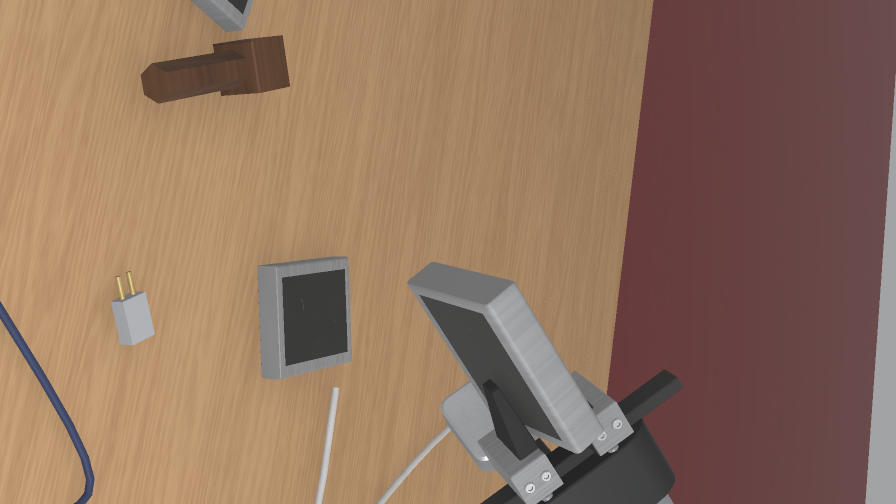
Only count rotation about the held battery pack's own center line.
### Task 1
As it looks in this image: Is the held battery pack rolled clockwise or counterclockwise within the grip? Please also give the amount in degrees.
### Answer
11° counterclockwise

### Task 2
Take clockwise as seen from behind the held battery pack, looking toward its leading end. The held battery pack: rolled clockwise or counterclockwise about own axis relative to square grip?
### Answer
clockwise

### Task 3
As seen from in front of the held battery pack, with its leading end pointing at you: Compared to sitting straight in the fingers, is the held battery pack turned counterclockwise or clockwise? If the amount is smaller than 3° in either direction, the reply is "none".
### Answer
counterclockwise

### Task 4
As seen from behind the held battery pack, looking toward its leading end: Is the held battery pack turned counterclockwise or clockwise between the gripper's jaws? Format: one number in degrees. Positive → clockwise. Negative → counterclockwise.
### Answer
11
